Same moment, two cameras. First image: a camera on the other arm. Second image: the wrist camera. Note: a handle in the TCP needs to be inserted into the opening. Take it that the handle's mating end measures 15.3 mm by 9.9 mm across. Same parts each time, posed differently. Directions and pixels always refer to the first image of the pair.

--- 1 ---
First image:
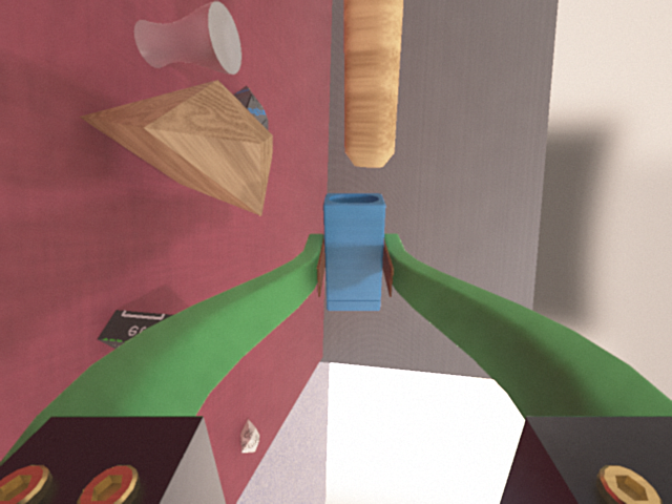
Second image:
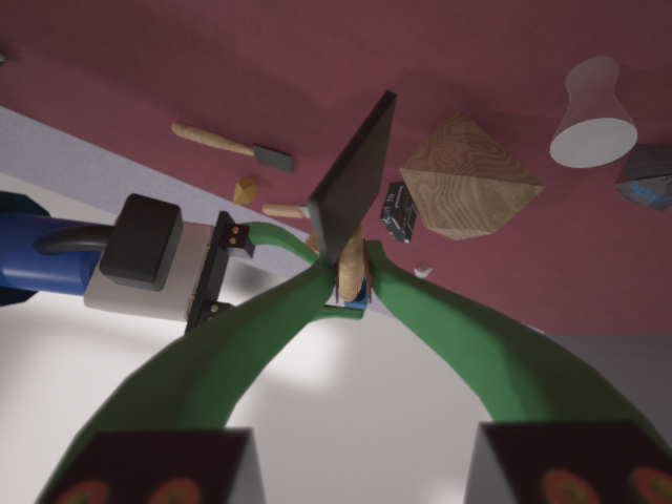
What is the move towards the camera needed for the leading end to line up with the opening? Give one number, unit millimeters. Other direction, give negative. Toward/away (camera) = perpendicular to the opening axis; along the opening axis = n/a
-4
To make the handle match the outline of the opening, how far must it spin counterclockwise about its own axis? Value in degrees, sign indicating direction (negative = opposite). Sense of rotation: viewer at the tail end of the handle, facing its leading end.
24
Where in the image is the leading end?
[368, 165]

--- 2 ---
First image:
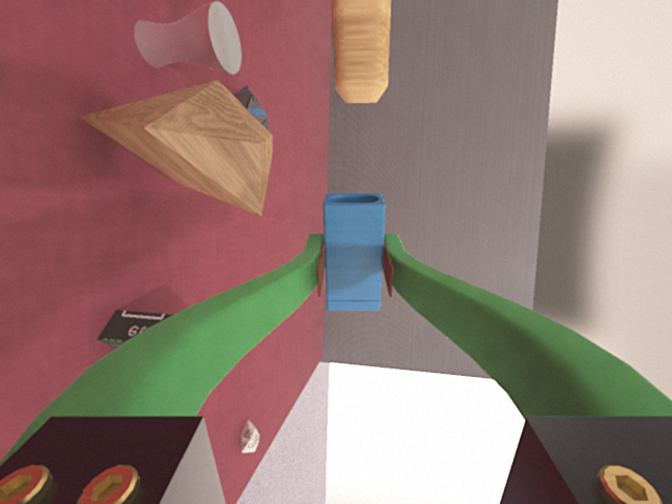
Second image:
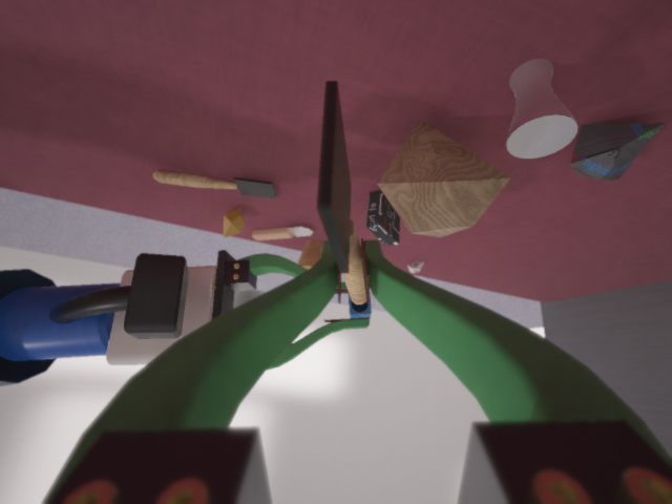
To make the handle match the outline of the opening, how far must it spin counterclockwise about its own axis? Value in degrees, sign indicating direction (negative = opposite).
5
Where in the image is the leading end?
[361, 102]

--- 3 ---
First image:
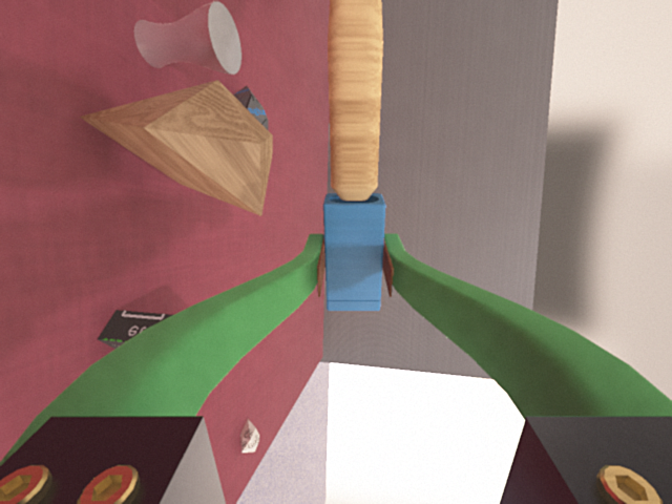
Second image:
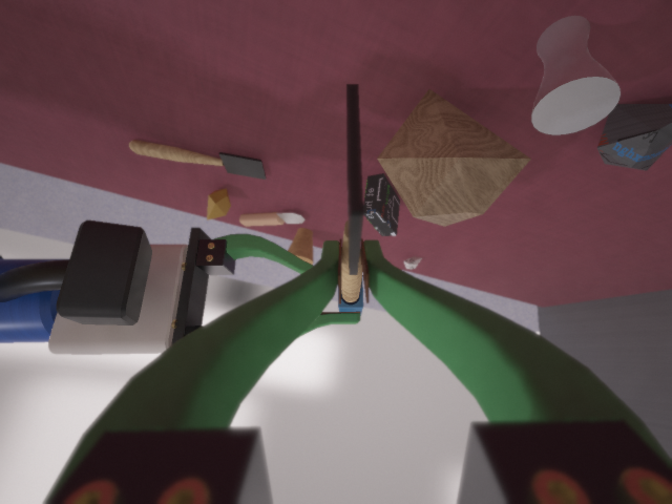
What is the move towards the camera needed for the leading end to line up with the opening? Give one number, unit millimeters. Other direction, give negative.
0
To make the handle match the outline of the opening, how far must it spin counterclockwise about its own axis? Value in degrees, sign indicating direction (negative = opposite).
0
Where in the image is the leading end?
[354, 198]

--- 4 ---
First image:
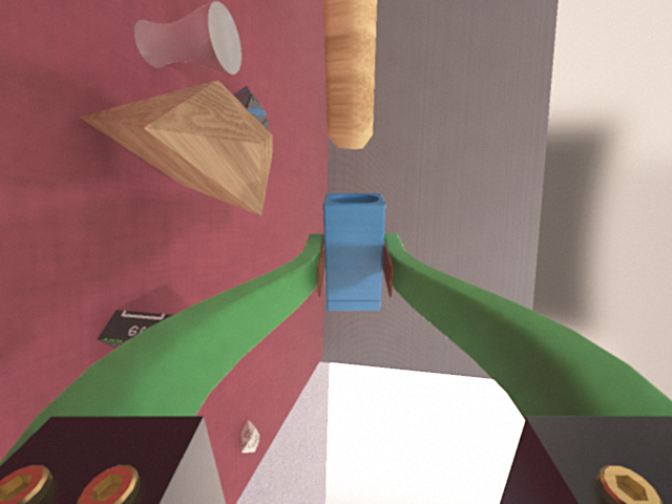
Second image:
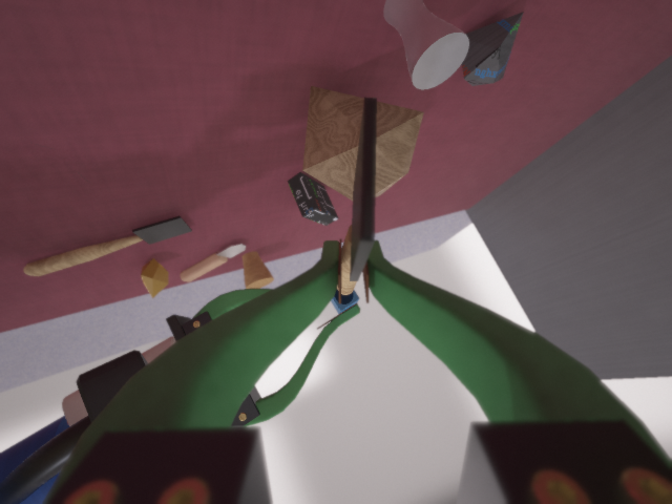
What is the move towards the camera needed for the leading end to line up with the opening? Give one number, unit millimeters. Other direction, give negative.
3
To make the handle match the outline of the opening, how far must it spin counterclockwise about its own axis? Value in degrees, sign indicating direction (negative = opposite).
35
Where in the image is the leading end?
[349, 147]

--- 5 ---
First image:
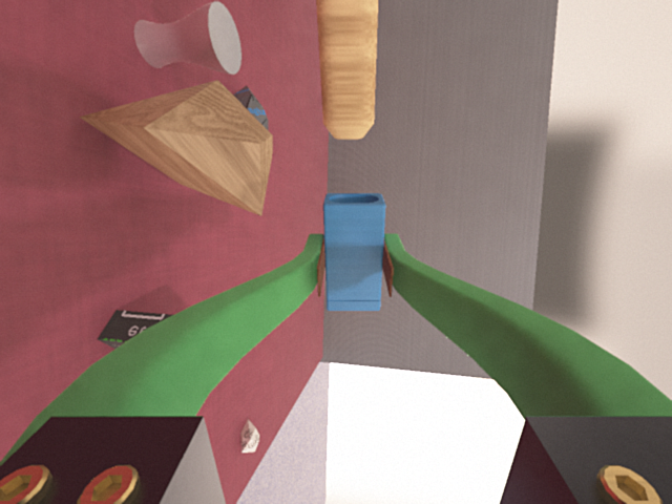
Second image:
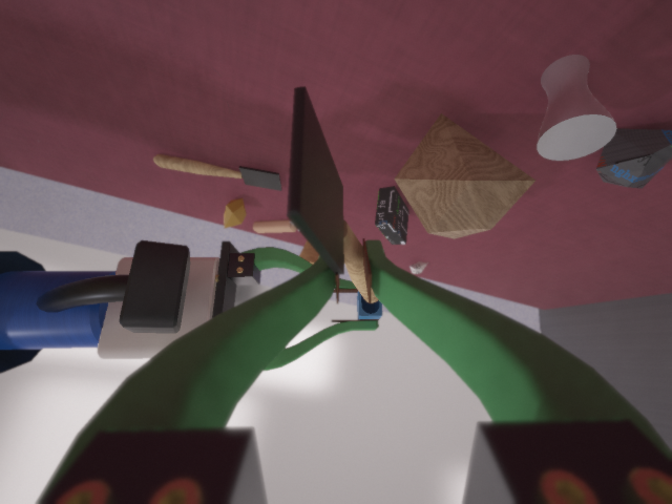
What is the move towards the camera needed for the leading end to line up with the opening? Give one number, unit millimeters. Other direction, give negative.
0
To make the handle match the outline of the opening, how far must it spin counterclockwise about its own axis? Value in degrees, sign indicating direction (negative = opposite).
0
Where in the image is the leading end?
[348, 136]
